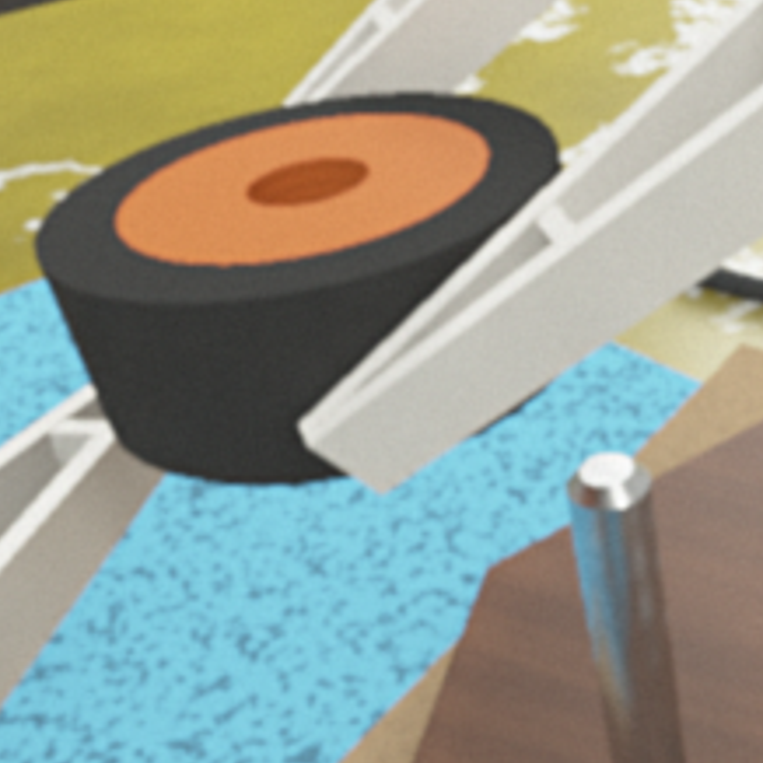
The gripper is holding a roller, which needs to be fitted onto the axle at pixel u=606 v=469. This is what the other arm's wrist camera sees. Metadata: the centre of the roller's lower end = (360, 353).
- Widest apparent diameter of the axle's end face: 52 px
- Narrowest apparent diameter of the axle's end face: 30 px
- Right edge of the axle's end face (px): (631, 464)
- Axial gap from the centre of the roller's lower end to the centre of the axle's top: 17.3 mm
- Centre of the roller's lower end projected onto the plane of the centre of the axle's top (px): (400, 509)
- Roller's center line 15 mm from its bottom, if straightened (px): (319, 196)
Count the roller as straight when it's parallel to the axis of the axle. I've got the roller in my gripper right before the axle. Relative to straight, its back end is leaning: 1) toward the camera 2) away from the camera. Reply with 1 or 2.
2
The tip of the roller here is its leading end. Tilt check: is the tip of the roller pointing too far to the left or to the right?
right
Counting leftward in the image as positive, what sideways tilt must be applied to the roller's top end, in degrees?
-2°
